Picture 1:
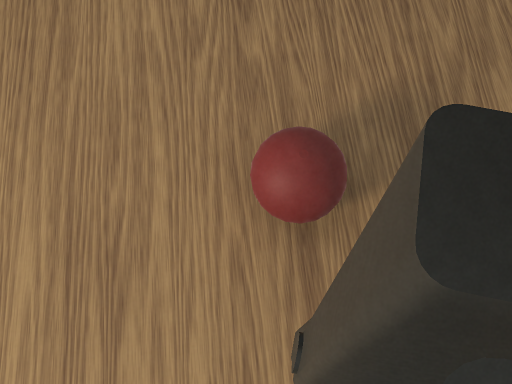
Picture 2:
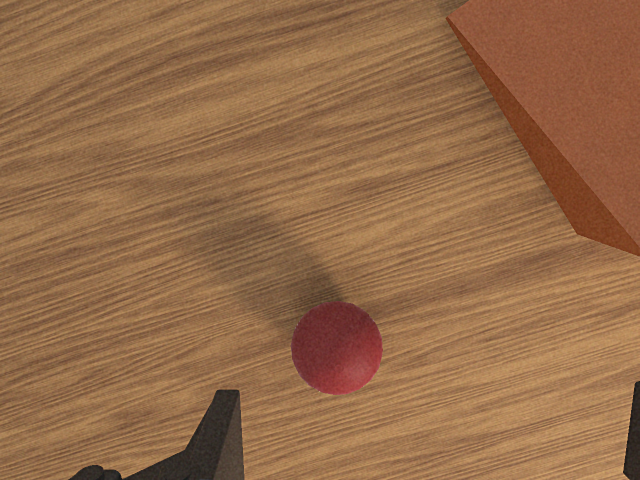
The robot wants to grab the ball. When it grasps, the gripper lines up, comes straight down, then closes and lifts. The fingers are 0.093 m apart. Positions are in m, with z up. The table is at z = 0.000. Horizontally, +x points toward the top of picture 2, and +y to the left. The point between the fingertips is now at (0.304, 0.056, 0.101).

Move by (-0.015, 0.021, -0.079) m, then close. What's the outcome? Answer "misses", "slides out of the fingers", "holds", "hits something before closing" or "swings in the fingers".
holds

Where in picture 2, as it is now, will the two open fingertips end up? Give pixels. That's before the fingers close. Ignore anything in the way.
(221, 350) and (447, 346)

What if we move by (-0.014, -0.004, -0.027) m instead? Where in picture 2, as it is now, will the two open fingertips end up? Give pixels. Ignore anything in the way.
(270, 423) and (577, 416)

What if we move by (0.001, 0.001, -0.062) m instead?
(263, 329) and (515, 324)

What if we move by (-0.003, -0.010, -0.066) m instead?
(294, 336) and (539, 331)

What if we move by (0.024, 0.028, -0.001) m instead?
(119, 340) and (518, 332)
